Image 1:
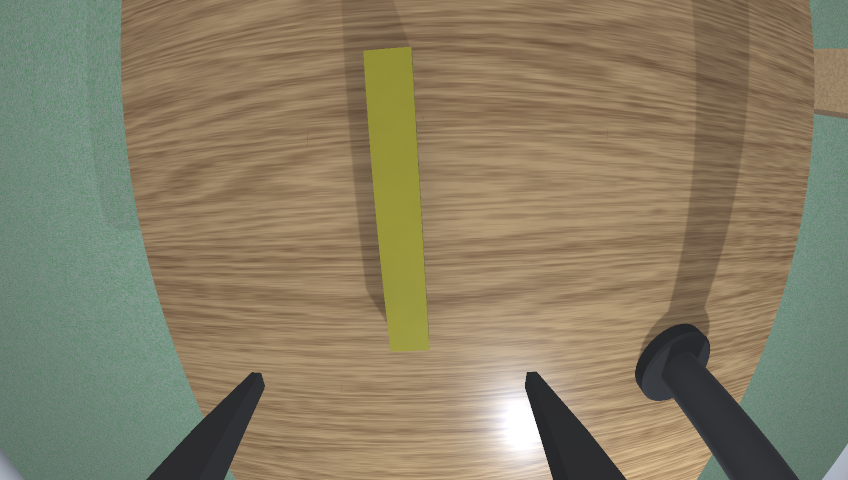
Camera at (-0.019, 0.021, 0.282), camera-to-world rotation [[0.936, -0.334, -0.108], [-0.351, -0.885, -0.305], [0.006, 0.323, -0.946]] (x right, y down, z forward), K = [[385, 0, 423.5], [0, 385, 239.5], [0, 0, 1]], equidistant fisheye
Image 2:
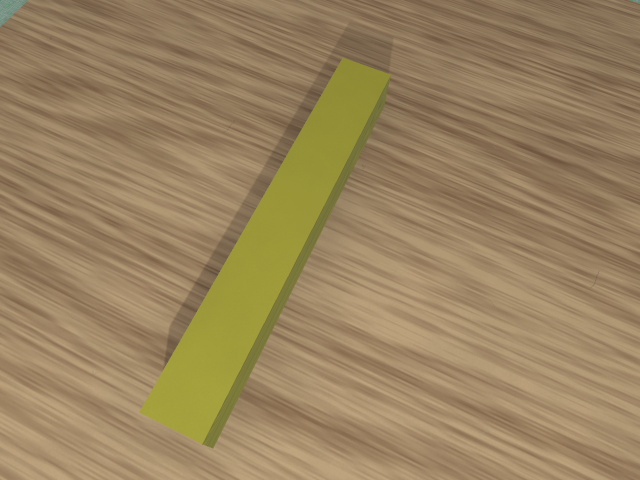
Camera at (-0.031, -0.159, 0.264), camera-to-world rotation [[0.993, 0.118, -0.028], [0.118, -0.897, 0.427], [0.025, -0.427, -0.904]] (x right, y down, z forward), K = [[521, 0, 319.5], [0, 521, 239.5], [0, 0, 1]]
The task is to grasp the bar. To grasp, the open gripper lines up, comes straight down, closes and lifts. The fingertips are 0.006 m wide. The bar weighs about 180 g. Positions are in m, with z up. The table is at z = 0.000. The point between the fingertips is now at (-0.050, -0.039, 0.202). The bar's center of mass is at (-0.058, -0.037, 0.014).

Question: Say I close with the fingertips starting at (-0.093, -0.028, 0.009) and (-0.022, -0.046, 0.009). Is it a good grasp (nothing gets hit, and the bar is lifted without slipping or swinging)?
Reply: Yes
